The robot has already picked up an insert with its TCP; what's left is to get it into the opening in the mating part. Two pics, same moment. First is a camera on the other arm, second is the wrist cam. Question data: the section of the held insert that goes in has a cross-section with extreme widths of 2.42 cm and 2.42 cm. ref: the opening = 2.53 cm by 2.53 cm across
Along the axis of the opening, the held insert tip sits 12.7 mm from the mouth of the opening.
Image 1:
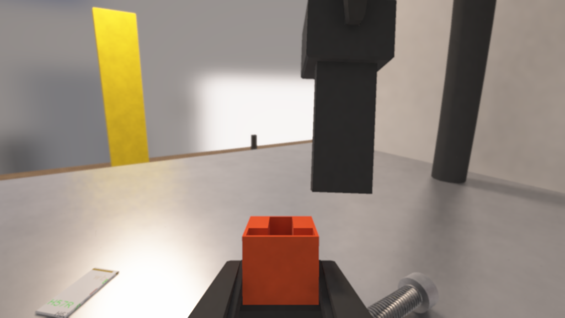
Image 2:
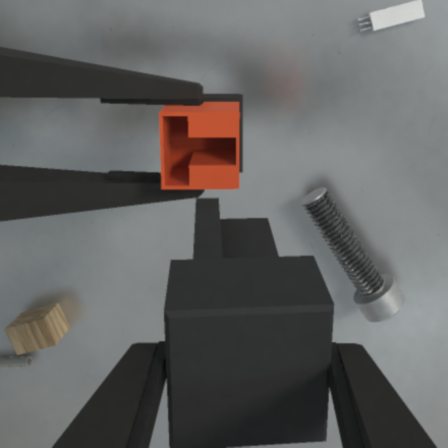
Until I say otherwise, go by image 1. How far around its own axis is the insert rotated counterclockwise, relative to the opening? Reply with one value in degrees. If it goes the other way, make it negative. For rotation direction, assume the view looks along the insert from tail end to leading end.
0

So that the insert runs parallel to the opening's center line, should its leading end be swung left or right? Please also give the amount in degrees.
right, 2°

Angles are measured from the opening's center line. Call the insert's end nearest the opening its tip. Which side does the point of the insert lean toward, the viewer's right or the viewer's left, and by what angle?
The viewer's left, 2°

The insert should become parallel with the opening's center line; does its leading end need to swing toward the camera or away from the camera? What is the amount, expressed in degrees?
away, 3°

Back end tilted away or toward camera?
away

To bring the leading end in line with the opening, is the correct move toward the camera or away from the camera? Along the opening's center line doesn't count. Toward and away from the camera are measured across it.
toward

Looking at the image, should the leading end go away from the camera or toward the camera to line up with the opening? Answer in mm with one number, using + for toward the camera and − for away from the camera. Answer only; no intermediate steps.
14
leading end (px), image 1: (336, 189)
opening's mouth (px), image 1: (280, 225)
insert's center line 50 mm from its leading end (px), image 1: (340, 76)
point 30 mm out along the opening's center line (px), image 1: (280, 151)
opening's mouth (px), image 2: (199, 151)
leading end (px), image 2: (232, 230)
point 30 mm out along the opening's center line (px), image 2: (193, 175)
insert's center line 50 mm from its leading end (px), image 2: (241, 312)
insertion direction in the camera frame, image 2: [-0.04, -0.24, 0.97]
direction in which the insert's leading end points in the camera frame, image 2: [-0.09, -0.27, 0.96]
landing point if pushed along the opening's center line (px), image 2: (232, 217)
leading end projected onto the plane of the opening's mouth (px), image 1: (336, 217)

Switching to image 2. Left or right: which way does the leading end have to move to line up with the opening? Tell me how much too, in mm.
left, 14 mm

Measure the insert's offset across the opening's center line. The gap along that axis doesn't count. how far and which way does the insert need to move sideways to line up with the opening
14 mm left

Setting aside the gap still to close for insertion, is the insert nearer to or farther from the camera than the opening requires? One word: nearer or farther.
farther
